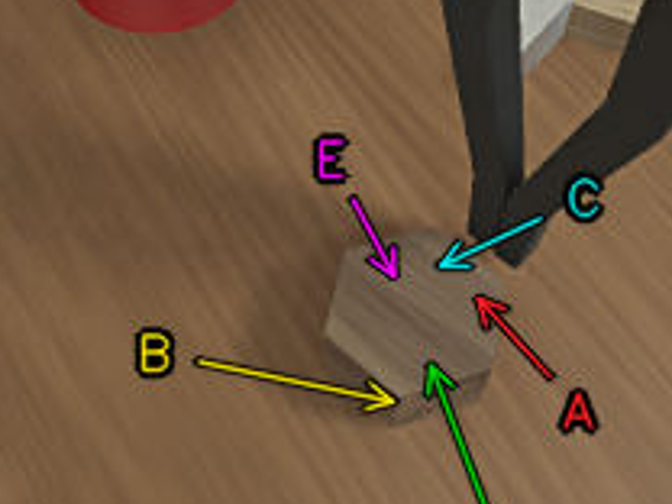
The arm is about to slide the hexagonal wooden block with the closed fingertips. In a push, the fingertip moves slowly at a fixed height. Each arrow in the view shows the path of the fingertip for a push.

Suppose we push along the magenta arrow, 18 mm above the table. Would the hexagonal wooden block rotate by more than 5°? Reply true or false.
false

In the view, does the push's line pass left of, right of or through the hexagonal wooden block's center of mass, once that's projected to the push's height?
Through it

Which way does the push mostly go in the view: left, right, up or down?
down

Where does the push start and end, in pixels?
From (353, 198) to (394, 276)
